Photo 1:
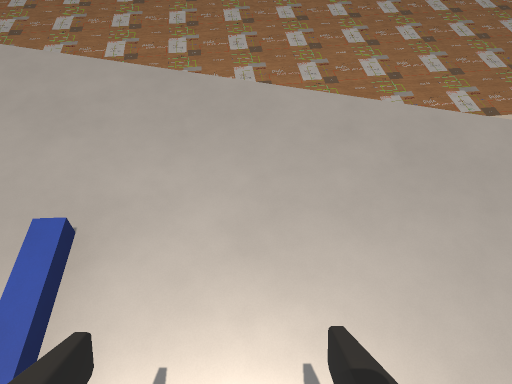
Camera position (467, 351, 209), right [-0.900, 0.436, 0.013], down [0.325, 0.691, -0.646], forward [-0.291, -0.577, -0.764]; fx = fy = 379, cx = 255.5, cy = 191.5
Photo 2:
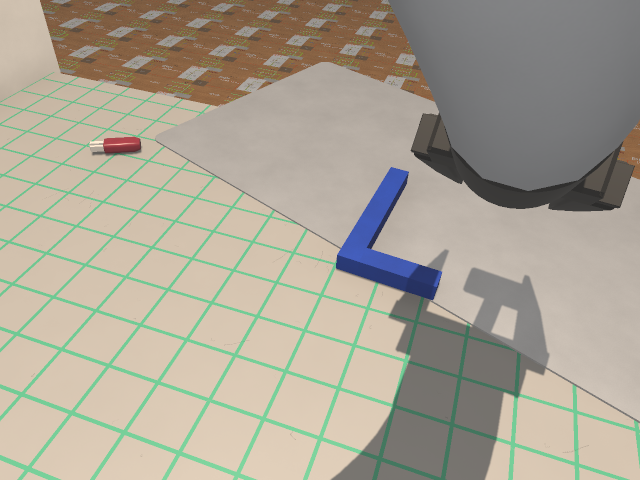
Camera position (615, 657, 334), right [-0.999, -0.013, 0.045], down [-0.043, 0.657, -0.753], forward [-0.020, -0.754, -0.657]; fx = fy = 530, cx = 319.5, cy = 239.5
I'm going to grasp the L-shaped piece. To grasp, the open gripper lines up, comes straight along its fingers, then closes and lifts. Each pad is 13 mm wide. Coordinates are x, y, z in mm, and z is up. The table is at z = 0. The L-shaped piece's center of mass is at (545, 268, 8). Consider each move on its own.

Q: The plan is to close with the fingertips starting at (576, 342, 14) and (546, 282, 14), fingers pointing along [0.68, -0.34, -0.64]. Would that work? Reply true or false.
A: true

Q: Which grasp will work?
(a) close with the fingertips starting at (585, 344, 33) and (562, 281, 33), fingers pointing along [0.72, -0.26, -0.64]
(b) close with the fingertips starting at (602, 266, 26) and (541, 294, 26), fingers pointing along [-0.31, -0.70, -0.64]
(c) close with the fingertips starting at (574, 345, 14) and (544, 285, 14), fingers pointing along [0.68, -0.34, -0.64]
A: (c)

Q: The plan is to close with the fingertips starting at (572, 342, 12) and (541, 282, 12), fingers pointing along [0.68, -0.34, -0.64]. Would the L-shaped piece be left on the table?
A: No

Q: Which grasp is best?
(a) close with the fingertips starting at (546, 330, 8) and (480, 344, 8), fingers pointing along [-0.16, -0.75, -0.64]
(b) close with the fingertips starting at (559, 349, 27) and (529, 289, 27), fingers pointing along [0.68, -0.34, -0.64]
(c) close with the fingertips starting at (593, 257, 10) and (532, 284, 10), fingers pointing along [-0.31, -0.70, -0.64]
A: (c)

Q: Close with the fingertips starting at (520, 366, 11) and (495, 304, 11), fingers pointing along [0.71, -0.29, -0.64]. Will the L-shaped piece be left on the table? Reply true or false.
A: false

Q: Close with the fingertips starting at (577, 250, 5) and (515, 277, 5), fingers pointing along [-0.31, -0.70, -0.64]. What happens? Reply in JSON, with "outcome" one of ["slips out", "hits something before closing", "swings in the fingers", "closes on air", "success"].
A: {"outcome": "success"}
